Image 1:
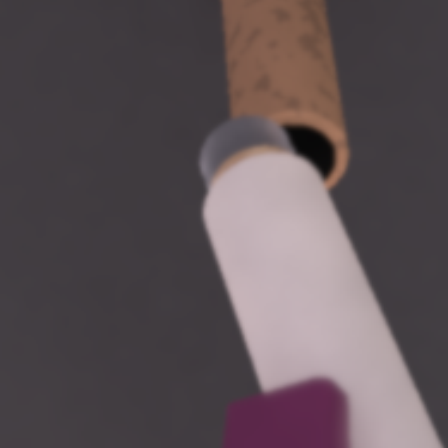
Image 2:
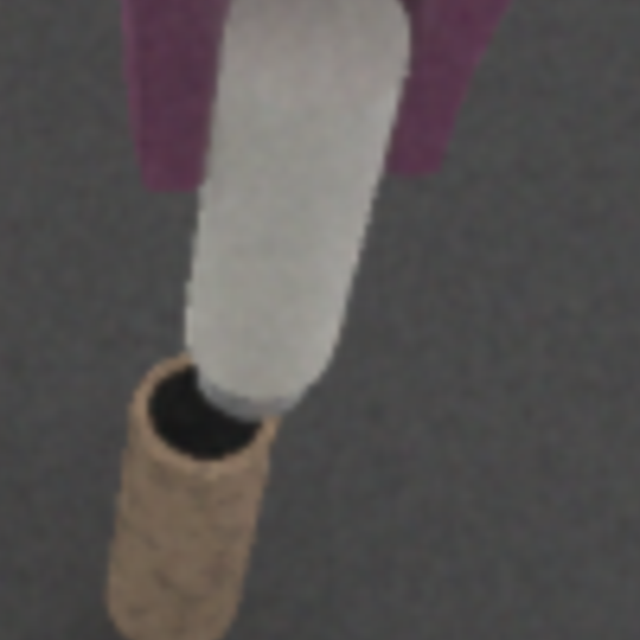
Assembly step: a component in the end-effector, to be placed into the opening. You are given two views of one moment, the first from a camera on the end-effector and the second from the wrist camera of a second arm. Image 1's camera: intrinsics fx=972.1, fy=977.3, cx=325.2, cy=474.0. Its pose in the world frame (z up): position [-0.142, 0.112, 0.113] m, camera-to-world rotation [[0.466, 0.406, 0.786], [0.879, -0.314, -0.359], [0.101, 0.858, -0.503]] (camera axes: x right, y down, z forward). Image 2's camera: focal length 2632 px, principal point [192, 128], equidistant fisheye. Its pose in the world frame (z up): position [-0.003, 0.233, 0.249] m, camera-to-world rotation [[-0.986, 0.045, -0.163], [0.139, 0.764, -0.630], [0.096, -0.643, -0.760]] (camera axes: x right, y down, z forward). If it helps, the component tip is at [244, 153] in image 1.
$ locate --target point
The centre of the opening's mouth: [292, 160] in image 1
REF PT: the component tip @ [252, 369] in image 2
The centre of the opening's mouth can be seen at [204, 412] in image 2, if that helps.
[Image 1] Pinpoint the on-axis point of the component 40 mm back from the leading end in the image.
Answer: [328, 365]
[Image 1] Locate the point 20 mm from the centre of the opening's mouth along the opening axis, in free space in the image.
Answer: [304, 264]
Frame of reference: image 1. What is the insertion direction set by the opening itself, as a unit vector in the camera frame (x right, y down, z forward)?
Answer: [-0.10, -0.86, 0.50]
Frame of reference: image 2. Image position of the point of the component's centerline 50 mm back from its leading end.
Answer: [292, 164]
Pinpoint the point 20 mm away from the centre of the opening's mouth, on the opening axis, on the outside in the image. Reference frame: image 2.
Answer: [223, 308]
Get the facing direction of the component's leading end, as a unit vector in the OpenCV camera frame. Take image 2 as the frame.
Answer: [-0.06, 0.48, 0.87]
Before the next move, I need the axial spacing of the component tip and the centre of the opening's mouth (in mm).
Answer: 1.4 mm
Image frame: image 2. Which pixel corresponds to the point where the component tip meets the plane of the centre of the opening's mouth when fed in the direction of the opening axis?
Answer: [251, 376]
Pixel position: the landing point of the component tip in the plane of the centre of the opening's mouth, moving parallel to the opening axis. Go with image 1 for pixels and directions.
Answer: [243, 146]
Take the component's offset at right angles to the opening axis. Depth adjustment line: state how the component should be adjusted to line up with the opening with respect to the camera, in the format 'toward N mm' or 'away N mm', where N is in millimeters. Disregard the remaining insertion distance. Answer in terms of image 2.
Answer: toward 6.1 mm
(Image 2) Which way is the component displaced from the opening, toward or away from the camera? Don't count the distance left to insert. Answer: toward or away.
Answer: away
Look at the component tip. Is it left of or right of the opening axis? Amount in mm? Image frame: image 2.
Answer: Right, 4.4 mm
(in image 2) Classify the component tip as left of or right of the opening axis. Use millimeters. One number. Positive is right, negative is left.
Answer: 4.4
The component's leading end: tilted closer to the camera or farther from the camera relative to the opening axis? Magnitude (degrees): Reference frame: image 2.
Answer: Farther, 12°
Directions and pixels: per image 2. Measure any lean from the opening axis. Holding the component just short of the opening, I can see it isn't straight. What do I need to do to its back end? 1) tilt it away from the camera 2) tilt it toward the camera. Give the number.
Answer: 1
